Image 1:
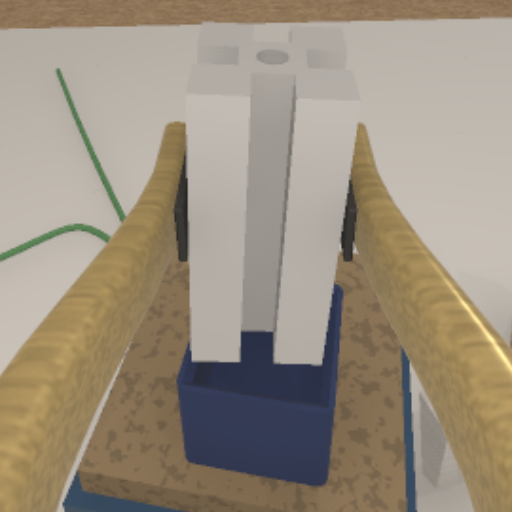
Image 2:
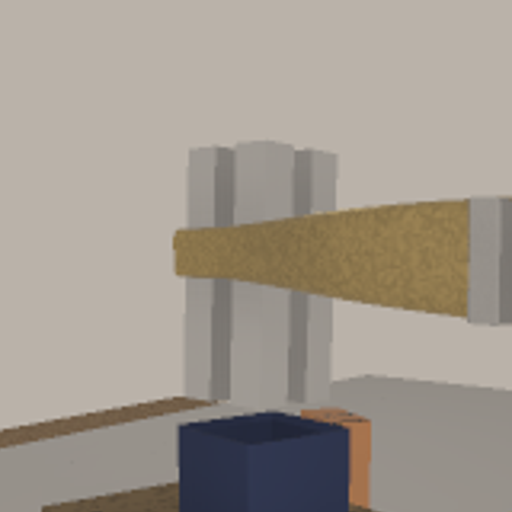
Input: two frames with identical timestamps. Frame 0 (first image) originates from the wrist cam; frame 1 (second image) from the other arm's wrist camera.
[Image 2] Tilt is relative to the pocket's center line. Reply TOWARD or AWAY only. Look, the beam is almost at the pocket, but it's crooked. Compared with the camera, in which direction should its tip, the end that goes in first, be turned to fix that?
AWAY
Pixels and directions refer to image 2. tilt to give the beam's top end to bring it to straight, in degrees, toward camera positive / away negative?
+2°
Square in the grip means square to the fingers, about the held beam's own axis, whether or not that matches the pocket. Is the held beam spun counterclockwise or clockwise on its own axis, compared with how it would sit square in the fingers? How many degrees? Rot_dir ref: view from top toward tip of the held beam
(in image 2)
0 deg
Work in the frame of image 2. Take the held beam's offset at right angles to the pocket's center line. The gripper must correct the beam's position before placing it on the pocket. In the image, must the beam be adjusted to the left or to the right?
To the right
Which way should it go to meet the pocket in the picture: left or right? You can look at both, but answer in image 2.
Right
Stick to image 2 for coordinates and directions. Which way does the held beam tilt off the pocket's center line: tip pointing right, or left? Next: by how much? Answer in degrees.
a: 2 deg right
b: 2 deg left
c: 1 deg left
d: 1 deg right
b
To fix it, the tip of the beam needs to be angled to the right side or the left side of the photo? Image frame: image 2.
It needs to be angled to the right side.
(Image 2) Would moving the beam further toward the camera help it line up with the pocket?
No
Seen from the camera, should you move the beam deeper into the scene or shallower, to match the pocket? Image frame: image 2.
Deeper
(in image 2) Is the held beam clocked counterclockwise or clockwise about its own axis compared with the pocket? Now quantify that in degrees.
Counterclockwise, 10 deg
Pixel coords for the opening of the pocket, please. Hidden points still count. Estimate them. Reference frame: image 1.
x=266, y=332
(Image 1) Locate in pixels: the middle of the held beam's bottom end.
x=257, y=308
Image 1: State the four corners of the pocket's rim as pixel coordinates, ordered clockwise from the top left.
x=221, y=277, x=330, y=292, x=320, y=398, x=191, y=377
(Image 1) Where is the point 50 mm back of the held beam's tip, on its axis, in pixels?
x=267, y=147
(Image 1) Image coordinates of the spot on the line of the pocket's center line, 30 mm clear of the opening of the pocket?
x=266, y=246
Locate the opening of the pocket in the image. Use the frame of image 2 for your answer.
x=262, y=426
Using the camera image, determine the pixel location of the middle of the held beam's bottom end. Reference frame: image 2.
x=256, y=398
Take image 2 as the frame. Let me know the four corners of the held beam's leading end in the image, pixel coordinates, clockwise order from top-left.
x=183, y=397, x=254, y=389, x=329, y=400, x=259, y=409
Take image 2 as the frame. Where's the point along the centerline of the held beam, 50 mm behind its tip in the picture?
x=261, y=225
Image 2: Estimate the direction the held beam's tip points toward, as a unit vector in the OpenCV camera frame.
[-0.02, 0.98, 0.19]
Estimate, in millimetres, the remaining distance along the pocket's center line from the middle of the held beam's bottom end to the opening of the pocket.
8.5 mm
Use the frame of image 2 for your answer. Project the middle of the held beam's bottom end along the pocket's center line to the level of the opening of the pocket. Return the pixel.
x=256, y=427
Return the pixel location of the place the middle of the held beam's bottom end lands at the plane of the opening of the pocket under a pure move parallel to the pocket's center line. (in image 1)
x=257, y=330
